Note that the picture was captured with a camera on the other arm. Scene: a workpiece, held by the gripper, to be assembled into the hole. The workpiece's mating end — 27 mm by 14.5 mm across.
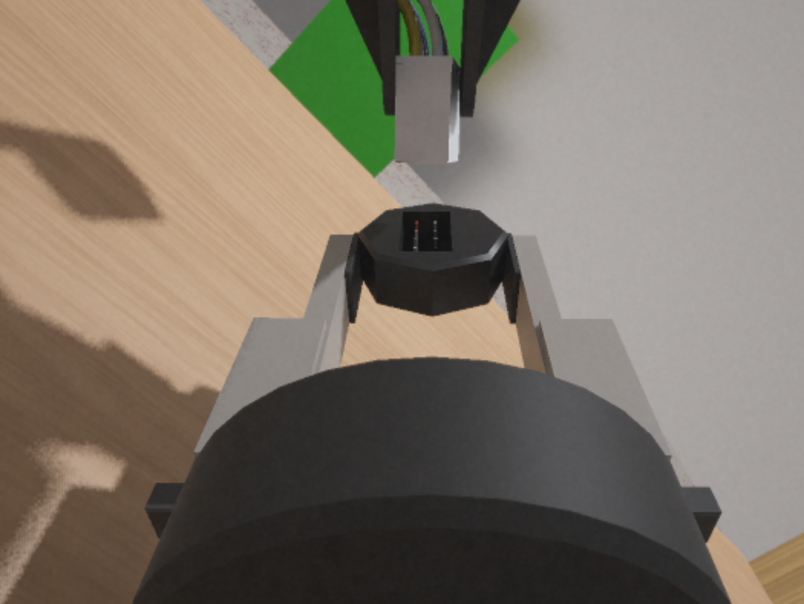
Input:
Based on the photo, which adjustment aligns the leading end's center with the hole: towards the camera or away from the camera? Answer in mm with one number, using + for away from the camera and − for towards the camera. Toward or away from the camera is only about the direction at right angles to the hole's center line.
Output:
-3.7
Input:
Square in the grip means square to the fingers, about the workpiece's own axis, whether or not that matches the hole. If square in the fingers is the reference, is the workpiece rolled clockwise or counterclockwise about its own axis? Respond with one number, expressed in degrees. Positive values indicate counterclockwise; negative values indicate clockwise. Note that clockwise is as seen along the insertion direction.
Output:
-8.2
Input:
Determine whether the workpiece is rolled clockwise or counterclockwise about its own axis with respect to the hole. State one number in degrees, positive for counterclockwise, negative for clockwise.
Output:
-8.2
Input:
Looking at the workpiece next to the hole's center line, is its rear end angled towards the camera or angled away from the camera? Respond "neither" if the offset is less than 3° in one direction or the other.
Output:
Away
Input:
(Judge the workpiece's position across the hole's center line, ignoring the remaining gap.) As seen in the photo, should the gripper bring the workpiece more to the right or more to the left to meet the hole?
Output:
It should bring it more to the left.
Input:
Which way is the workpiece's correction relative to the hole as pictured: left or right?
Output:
Left
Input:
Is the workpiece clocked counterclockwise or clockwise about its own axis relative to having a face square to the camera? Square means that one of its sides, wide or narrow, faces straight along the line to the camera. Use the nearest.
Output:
Clockwise
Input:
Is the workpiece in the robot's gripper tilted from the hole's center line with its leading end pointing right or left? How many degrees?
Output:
Left, 1.6°
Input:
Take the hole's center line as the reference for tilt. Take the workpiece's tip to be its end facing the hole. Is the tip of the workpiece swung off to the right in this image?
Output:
No.
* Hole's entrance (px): [425, 230]
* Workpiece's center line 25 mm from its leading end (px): [431, 70]
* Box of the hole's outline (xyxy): [397, 211, 452, 251]
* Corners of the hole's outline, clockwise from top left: [402, 211], [449, 211], [452, 251], [397, 251]
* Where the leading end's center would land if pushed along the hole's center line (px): [428, 225]
